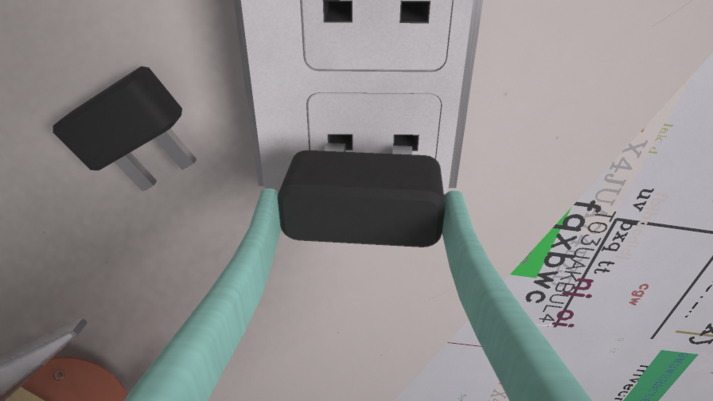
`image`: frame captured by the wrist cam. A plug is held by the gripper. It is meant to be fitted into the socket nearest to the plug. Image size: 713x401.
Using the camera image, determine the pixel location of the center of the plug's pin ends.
[369, 149]
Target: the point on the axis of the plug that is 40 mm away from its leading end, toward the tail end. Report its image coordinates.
[359, 219]
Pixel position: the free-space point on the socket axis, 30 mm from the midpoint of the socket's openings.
[374, 191]
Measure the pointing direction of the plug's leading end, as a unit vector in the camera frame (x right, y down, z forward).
[0.08, -0.55, 0.83]
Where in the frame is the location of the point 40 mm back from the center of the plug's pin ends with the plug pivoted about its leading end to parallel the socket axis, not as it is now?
[370, 220]
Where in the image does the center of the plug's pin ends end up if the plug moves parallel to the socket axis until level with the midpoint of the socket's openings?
[369, 146]
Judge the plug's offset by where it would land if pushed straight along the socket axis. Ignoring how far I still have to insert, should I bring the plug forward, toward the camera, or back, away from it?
I should bring it forward.
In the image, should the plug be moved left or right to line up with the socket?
Right
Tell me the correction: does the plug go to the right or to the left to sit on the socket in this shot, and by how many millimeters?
To the right, 1 millimeter
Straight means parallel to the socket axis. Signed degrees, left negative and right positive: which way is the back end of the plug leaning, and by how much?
-4°
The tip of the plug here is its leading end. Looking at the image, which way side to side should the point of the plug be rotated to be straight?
Left
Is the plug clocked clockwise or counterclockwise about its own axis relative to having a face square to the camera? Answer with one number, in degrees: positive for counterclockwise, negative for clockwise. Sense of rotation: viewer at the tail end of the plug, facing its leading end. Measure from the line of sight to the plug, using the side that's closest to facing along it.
6
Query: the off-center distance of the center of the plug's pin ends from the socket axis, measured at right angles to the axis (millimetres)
2 mm
